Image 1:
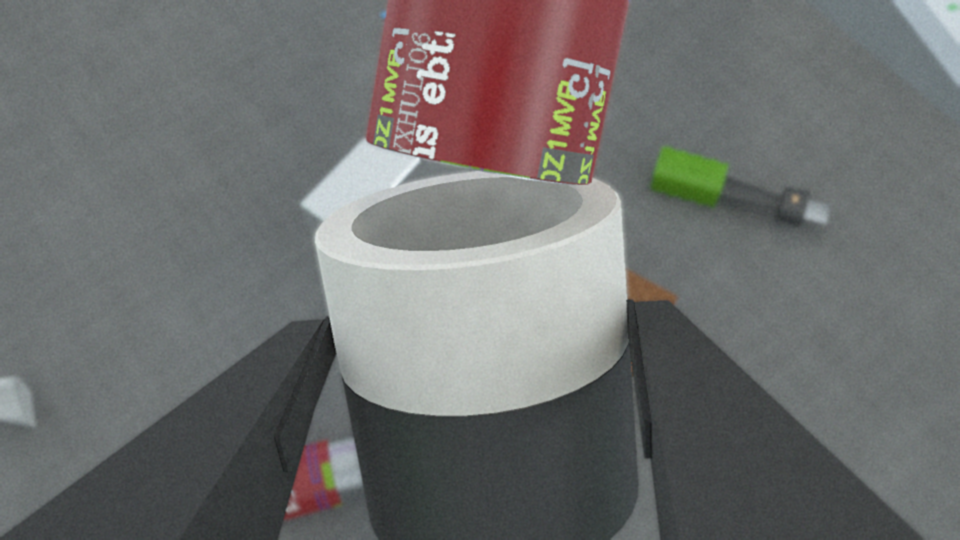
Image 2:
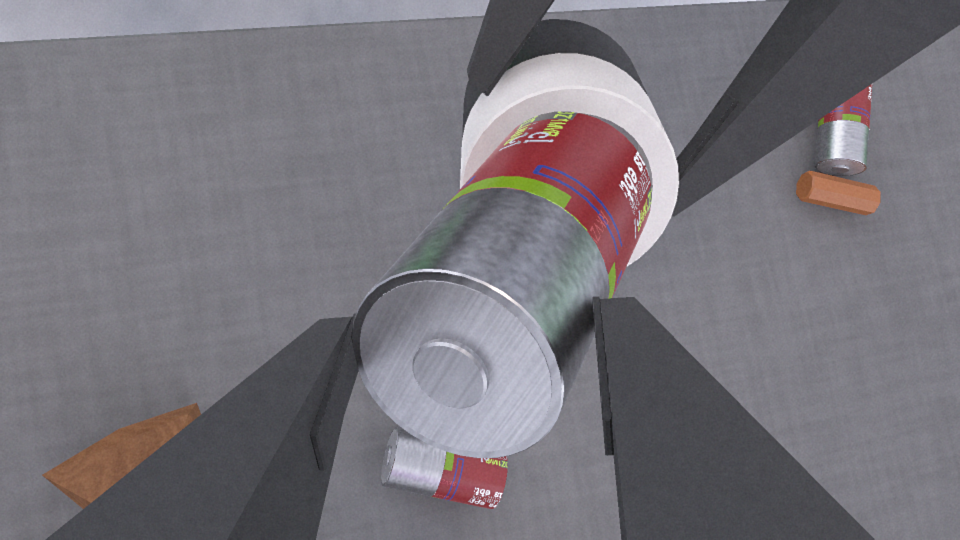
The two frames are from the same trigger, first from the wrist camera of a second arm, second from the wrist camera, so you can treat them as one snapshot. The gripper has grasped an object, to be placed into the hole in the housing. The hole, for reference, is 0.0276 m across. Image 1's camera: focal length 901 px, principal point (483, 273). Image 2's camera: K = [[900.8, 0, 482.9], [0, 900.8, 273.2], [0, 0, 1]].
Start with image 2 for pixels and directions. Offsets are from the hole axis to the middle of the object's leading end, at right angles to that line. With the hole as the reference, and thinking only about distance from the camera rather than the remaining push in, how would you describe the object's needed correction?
Further from the camera
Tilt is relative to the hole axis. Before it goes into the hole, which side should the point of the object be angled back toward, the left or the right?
It should be angled back toward the left.
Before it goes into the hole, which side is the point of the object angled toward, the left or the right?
It's angled toward the right.
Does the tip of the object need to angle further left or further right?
Further left
